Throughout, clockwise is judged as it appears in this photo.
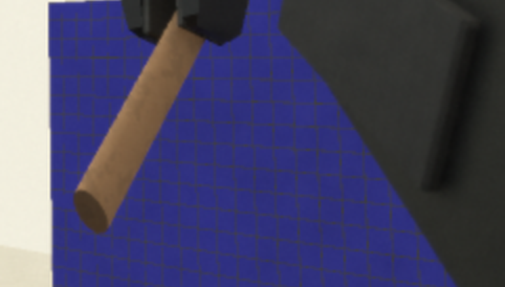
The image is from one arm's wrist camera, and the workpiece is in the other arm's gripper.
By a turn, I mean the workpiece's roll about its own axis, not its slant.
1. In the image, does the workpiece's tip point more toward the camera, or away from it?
toward
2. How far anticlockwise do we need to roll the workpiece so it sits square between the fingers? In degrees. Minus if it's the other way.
15
